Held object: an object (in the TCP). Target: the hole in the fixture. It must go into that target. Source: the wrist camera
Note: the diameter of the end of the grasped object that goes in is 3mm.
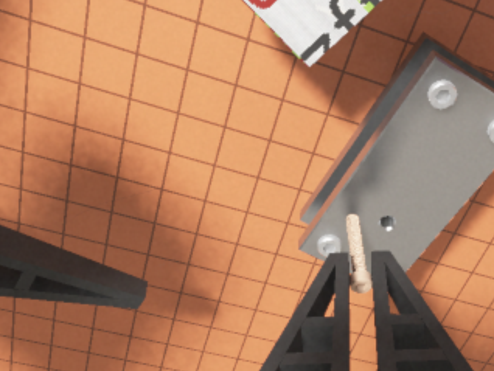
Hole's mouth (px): [387, 222]
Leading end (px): [352, 218]
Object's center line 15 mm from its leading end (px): [358, 266]
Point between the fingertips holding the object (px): [360, 262]
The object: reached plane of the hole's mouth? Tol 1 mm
Yes
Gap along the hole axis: 0 mm
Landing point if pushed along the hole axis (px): [352, 217]
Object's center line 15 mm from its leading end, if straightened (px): [355, 259]
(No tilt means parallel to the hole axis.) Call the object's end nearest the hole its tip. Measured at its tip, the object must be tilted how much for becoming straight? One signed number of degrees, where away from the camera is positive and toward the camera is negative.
+8°
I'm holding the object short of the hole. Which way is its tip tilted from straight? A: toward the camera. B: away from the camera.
A
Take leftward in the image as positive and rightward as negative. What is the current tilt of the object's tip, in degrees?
2°
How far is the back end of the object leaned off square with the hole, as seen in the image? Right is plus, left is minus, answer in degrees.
2°
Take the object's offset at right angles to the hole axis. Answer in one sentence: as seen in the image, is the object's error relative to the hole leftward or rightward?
Its error is leftward.
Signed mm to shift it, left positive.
-8 mm
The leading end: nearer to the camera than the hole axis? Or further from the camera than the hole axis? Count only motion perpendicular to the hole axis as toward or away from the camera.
Nearer
